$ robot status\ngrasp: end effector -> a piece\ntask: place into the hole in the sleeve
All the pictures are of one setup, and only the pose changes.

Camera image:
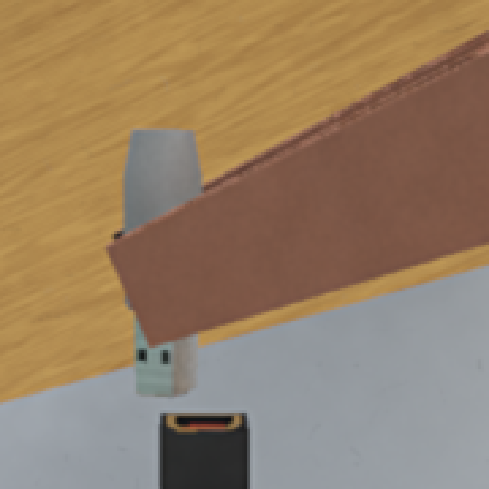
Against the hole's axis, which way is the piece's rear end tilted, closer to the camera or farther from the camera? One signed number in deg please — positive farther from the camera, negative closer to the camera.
-2
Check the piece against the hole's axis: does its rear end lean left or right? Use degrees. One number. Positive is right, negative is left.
1
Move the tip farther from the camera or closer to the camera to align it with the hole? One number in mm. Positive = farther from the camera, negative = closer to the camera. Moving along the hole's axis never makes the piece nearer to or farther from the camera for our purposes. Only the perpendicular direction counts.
0.9
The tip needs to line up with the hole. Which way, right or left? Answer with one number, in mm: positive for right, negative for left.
5.9
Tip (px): x=162, y=390
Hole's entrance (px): x=203, y=422
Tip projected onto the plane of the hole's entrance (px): x=163, y=424

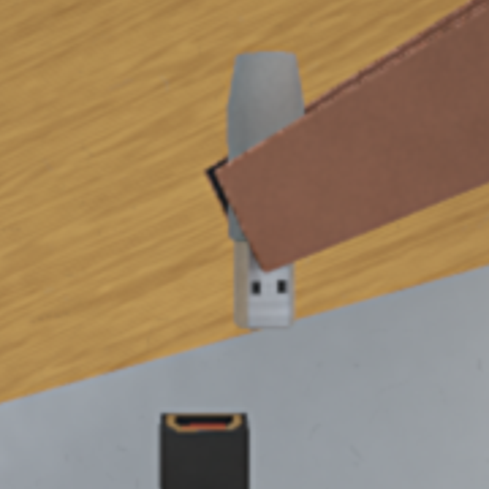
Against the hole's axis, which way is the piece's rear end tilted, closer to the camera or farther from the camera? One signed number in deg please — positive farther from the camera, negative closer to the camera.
3
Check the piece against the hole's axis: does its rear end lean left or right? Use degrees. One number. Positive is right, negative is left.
0
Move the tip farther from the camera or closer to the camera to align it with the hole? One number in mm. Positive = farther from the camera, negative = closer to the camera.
1.6
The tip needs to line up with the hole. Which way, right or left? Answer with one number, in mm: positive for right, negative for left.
-8.8
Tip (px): x=265, y=326
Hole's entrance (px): x=203, y=422
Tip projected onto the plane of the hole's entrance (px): x=264, y=424

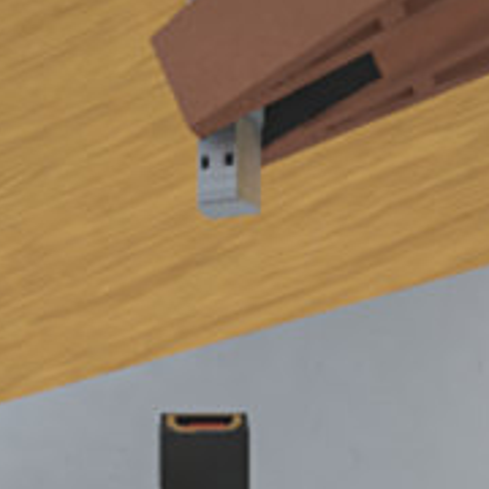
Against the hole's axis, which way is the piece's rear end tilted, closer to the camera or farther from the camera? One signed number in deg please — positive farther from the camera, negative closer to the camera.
20
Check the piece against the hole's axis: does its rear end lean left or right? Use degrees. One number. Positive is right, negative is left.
0
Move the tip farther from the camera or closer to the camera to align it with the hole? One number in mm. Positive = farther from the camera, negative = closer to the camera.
-2.6
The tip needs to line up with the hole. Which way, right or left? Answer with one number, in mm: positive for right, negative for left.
-3.4
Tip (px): x=225, y=209
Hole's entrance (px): x=203, y=422
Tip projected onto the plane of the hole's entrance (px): x=226, y=417

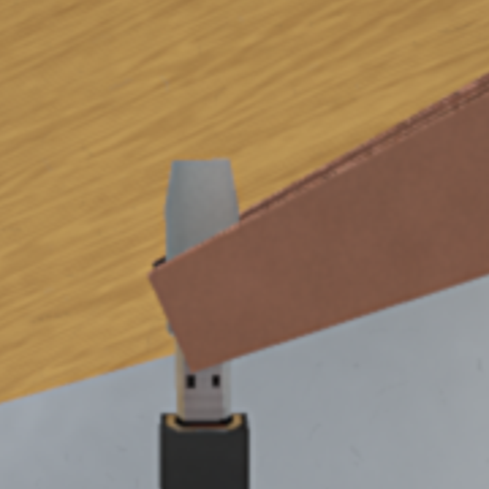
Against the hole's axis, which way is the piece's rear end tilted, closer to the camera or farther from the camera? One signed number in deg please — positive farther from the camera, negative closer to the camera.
0
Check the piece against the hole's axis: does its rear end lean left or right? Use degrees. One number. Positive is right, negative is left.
0
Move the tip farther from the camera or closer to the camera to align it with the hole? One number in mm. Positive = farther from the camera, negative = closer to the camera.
0.0
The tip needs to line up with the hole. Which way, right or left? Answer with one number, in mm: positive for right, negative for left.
0.0
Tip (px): x=203, y=415
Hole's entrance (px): x=203, y=422
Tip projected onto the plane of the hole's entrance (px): x=203, y=422

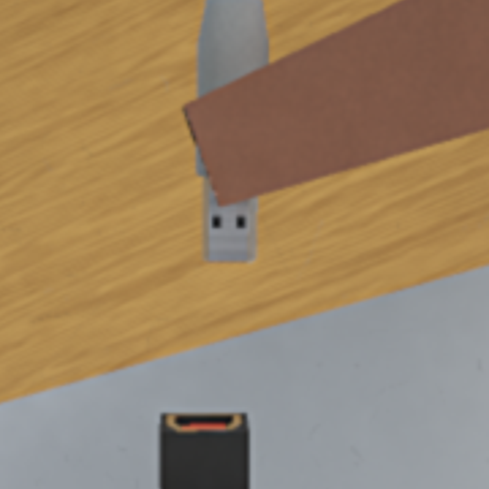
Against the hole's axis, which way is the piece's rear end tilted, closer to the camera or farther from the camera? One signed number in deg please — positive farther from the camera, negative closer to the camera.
0
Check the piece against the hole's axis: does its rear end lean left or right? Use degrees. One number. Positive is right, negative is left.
1
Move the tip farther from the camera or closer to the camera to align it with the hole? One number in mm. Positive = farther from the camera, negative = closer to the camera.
-10.3
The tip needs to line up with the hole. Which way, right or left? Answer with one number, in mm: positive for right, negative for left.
-3.8
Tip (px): x=228, y=260
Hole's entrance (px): x=203, y=422
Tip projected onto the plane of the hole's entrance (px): x=229, y=406

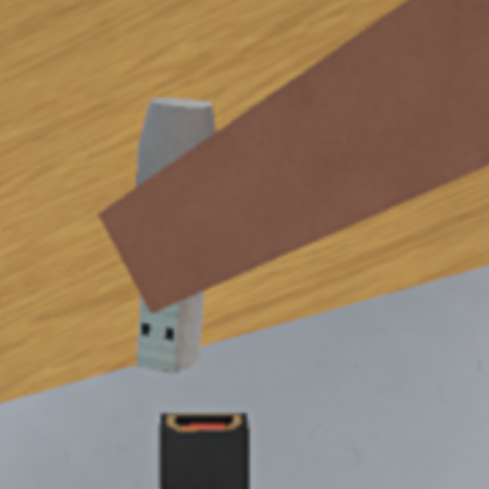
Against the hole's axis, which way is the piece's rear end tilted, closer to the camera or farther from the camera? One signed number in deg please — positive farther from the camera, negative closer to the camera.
-9
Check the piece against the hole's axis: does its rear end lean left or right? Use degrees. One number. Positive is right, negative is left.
5
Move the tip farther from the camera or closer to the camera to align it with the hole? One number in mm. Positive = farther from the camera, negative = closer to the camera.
0.0
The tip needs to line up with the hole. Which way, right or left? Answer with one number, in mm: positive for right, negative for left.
5.6
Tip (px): x=164, y=363
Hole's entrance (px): x=203, y=422
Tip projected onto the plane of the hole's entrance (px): x=165, y=422

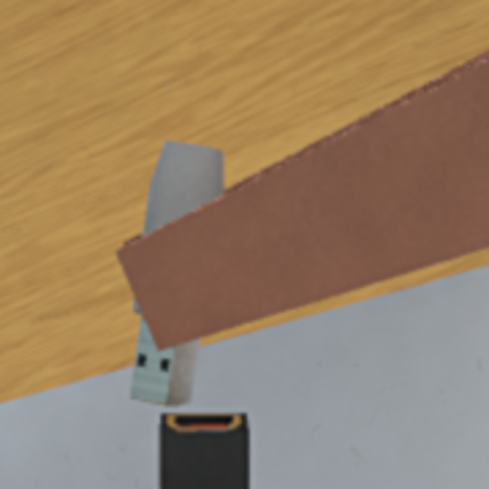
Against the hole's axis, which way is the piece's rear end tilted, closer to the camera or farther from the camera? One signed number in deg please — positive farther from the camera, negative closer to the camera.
4
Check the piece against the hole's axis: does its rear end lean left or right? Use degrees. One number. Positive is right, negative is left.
10
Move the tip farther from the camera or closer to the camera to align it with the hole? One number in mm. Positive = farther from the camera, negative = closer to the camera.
-0.2
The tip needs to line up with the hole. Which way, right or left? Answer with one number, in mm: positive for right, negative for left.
6.8
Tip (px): x=156, y=400
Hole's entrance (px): x=203, y=422
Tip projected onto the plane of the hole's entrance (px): x=157, y=422
